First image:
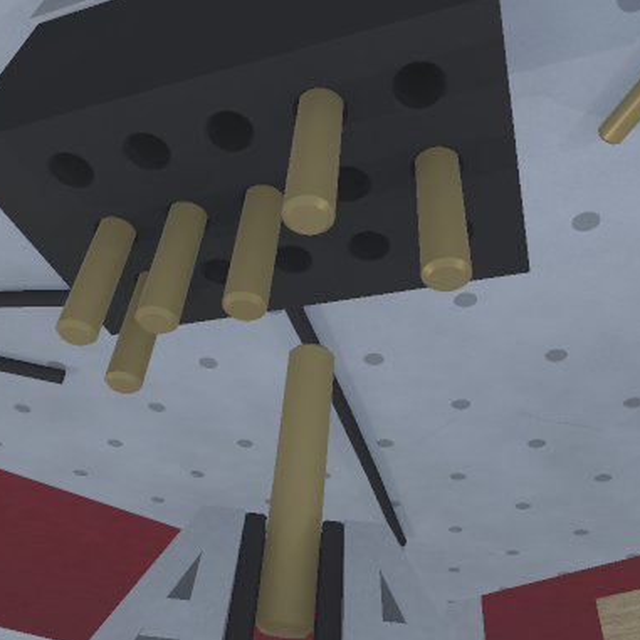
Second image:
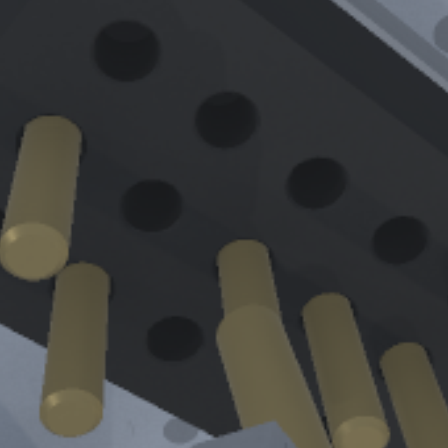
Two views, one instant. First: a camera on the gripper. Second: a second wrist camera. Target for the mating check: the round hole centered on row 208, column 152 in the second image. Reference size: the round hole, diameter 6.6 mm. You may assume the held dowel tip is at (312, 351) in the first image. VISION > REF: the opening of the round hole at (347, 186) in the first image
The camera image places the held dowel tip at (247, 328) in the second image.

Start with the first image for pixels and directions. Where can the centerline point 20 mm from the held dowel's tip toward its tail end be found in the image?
(296, 508)
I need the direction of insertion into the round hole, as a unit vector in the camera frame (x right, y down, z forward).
[0.09, -0.74, 0.66]
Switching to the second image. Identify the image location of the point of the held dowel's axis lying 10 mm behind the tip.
(272, 399)
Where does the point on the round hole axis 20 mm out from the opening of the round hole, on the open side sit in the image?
(154, 319)
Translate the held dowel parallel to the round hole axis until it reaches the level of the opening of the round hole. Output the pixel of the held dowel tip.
(227, 193)
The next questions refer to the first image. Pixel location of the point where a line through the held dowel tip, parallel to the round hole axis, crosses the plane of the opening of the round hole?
(324, 223)
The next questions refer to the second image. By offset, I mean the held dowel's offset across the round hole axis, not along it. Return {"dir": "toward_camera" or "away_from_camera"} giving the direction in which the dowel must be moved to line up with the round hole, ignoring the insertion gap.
{"dir": "away_from_camera"}
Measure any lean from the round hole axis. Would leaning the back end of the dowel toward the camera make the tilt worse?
Yes
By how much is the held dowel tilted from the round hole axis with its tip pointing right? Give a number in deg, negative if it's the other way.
-6
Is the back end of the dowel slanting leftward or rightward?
It slants rightward.
